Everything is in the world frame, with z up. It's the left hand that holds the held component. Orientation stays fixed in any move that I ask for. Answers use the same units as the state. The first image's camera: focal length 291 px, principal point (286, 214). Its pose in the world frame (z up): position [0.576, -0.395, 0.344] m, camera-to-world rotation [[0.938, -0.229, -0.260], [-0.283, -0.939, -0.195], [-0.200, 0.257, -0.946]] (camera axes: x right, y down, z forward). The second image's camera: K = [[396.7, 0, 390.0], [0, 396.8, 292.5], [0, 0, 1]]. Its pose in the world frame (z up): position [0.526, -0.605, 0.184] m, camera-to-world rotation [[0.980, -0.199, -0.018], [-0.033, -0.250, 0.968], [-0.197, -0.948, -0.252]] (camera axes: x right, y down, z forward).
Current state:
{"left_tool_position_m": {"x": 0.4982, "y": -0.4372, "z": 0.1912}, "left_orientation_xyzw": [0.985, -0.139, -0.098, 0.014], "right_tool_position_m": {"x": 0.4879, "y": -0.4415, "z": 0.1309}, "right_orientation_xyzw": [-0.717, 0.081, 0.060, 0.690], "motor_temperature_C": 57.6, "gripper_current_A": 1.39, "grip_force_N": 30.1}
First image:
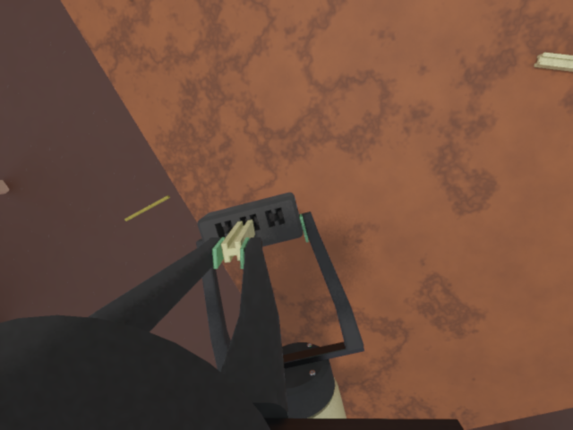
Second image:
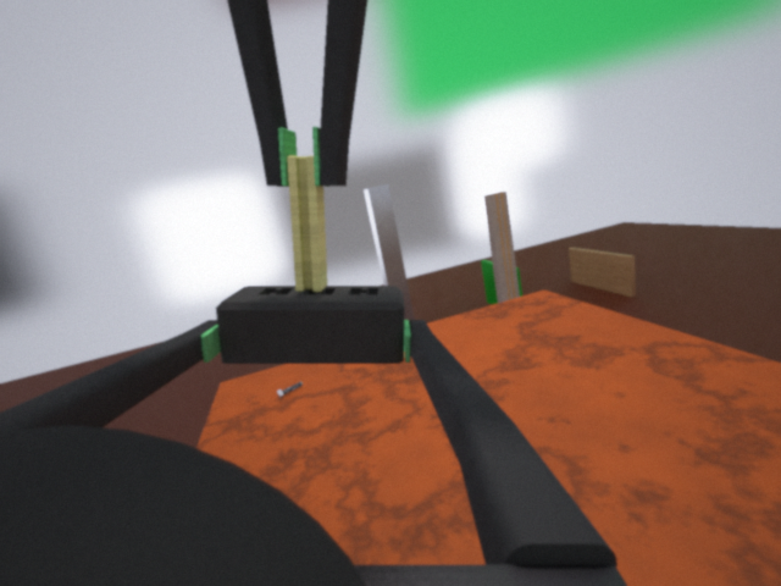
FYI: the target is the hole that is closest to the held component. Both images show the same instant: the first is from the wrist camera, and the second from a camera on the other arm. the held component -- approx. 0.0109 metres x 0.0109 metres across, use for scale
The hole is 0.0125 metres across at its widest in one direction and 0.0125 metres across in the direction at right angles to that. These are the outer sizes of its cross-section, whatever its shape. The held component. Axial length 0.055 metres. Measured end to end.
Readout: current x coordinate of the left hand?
0.4982 m

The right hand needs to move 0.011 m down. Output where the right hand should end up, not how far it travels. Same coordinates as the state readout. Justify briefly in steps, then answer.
Now at {"x": 0.4879, "y": -0.4415, "z": 0.1309}
Move by {"x": 0.0000, "y": 0.0000, "z": -0.0110}
x: 0.4879 + 0.0000 = 0.4879
y: -0.4415 + 0.0000 = -0.4415
z: 0.1309 - 0.0110 = 0.1199
Final answer: {"x": 0.4879, "y": -0.4415, "z": 0.1199}
